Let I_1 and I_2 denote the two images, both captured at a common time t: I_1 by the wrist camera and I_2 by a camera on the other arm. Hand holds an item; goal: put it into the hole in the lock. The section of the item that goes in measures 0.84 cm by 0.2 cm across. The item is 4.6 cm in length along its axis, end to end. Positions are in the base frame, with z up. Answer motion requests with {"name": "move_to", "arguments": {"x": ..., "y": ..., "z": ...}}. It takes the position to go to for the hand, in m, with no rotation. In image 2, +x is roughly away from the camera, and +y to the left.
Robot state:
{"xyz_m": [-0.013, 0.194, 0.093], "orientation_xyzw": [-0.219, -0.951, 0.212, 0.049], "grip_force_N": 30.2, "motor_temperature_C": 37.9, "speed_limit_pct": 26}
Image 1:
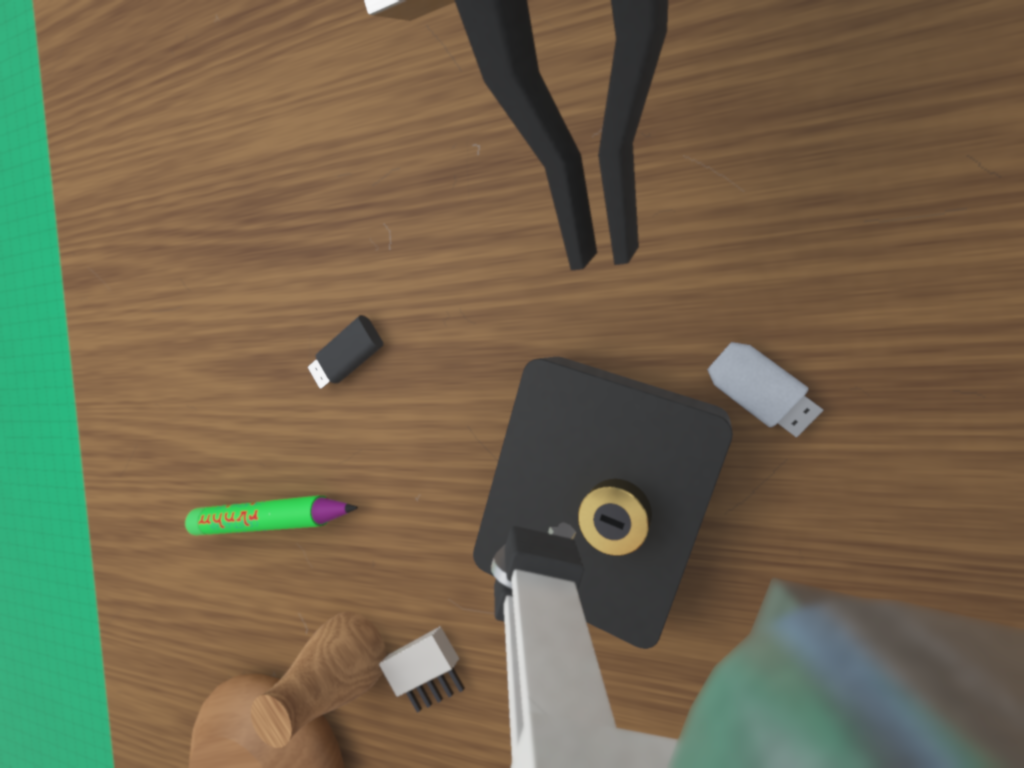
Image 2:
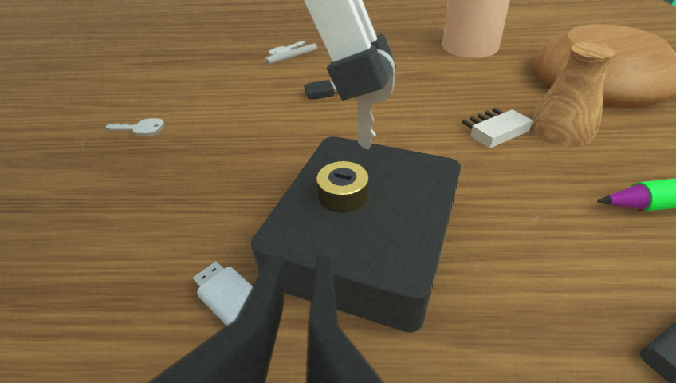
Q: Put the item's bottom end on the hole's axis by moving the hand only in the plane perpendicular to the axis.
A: {"name": "move_to", "arguments": {"x": -0.007, "y": 0.205, "z": 0.093}}
